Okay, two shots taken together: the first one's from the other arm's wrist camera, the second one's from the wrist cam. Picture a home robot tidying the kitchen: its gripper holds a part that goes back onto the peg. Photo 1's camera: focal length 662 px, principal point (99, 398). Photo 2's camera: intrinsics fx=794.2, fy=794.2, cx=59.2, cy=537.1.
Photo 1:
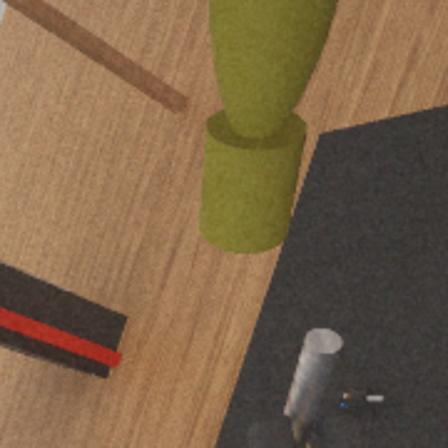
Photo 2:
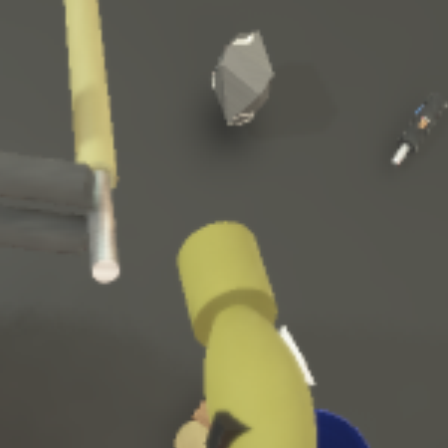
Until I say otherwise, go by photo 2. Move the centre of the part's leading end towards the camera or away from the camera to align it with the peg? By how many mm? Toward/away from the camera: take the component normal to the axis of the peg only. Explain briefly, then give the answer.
Photo 2: leading end at (216, 254), peg at (105, 271)
Photo 1: leading end at (242, 229), peg at (323, 340)
Let g be the gap along the axis, d the offset away from photo 2's camera, and s the offset to the right in photo 2
s ≈ 20.8 mm
In photo 2 it looks -0.6 mm out along the axis: 0.66 g + 0.75 d - 0.07 s = -0.6
In photo 1 it looks -17.2 mm across the axis (right is positive): 0.76 d - 0.64 s = -17.2
Solving: g = 7.1 mm, d = -5.1 mm
Answer: 5.1 mm away
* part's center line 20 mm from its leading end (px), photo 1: (258, 105)
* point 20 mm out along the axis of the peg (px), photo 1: (358, 230)
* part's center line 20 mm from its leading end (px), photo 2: (238, 333)
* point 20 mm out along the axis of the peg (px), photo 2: (112, 346)
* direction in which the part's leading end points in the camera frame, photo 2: [-0.08, -0.85, 0.52]
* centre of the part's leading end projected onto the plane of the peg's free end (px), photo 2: (211, 228)
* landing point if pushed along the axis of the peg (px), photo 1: (237, 264)
